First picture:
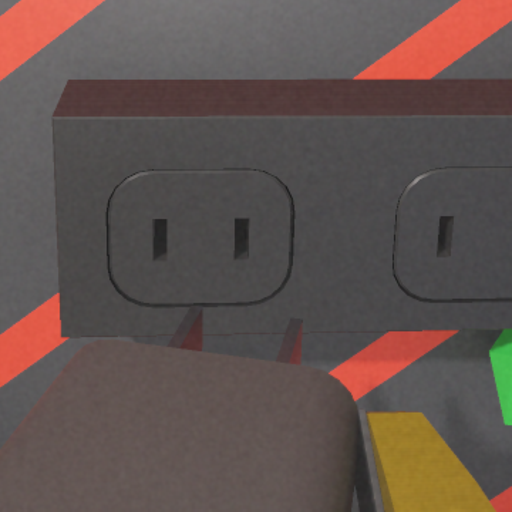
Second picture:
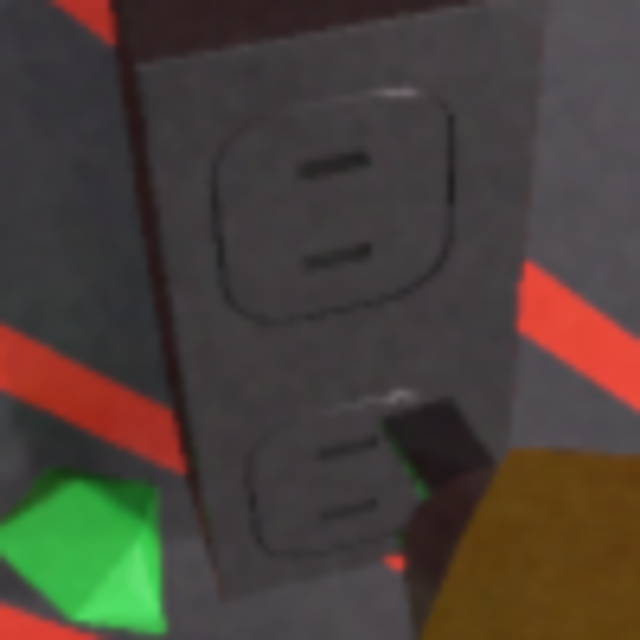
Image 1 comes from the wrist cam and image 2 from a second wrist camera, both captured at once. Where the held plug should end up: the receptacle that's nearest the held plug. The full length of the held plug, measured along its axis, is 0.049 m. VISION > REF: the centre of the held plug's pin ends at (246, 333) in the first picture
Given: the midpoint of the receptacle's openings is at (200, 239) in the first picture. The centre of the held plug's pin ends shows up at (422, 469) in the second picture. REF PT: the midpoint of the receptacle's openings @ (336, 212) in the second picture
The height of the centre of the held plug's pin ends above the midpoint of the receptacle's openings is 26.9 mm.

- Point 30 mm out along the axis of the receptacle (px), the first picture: (208, 347)
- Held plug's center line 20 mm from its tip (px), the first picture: (207, 424)
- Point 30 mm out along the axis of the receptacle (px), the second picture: (436, 464)
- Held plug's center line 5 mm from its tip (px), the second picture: (443, 503)
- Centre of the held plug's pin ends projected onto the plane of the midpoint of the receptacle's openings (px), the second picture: (335, 248)
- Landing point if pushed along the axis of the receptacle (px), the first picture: (232, 240)
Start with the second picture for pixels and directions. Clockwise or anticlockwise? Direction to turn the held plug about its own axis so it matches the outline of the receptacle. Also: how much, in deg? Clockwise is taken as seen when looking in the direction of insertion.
0°
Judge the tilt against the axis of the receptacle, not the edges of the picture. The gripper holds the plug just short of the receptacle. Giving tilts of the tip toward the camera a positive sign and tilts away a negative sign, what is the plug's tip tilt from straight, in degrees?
-15°
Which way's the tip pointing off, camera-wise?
Away from the camera.
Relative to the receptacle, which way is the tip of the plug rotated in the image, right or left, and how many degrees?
Left, 7 degrees
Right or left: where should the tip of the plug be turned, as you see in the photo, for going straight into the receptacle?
right
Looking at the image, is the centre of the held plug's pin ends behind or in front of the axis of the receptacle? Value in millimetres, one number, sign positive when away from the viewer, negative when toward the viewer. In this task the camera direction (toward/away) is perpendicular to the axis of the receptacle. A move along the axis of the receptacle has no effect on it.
4.8
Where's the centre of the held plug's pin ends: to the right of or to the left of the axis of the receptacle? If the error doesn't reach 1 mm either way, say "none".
Left
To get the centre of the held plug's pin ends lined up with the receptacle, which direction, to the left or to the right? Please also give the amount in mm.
1.3 mm right
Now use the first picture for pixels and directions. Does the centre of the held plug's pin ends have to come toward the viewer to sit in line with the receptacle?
Yes
